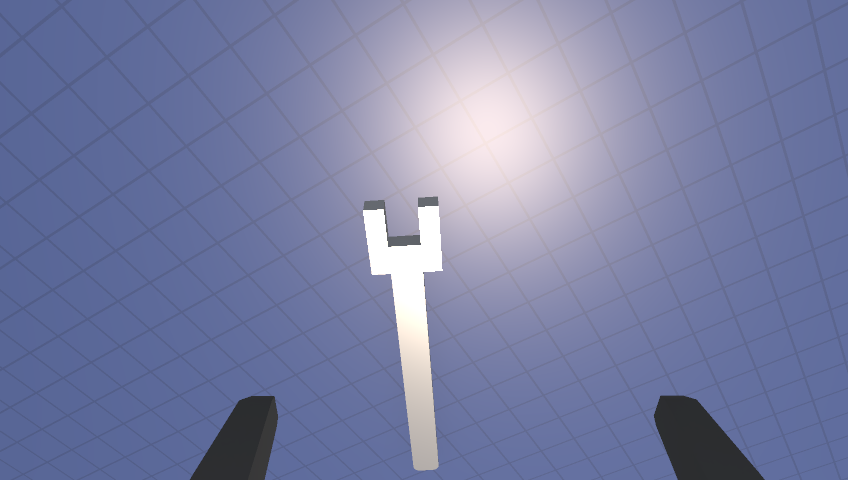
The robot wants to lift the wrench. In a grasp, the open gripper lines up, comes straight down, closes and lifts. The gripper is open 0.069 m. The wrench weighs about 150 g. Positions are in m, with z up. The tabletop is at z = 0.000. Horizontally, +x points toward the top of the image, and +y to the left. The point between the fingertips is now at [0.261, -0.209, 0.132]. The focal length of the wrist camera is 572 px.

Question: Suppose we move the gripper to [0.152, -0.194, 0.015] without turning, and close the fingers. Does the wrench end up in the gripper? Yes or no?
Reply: No
